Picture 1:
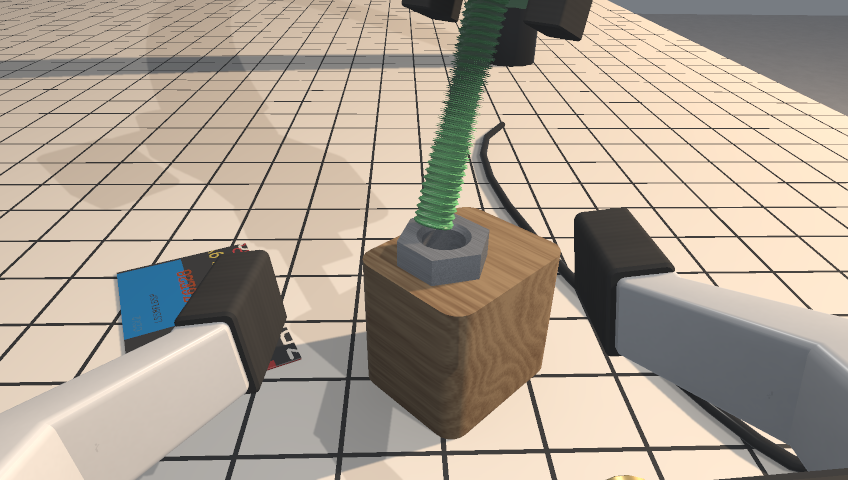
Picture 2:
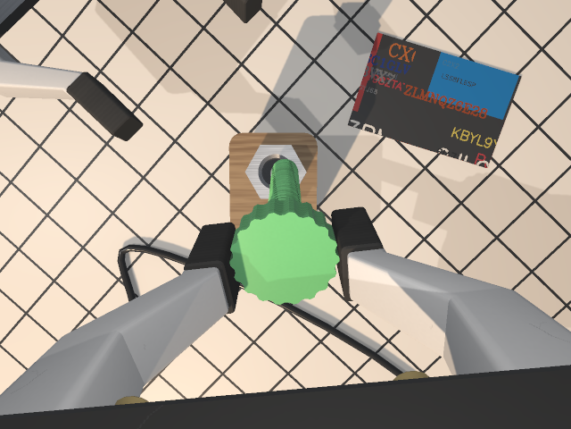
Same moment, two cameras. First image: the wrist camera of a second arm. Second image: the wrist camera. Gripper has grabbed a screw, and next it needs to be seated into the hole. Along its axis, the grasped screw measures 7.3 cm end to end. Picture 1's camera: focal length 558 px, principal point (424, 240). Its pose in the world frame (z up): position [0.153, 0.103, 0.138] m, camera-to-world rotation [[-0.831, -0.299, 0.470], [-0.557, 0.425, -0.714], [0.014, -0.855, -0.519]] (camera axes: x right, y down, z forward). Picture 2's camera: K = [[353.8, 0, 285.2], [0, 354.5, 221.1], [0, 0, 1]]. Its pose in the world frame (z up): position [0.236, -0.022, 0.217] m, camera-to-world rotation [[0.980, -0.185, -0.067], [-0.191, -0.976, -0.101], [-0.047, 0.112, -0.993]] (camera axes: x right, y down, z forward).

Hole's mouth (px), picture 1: (444, 235)
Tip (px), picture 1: (432, 224)
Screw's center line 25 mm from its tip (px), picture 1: (453, 139)
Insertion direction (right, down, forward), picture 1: [-0.01, 0.85, 0.52]
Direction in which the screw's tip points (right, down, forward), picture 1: [-0.23, 0.94, 0.25]
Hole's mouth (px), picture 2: (275, 172)
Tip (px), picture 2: (284, 171)
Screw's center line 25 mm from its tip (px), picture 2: (284, 192)
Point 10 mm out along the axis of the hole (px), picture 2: (273, 171)
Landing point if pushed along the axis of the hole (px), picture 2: (285, 171)
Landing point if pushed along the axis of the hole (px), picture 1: (432, 230)

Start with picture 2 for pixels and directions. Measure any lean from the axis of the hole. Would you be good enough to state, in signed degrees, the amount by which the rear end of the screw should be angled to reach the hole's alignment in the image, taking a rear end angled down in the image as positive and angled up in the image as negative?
-20.4°

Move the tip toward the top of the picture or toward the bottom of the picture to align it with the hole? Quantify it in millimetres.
0.3 mm down

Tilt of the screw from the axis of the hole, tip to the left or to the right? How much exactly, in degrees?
2.5° left

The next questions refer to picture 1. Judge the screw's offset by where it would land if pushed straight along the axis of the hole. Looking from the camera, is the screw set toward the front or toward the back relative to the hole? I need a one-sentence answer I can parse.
It is set toward the back.
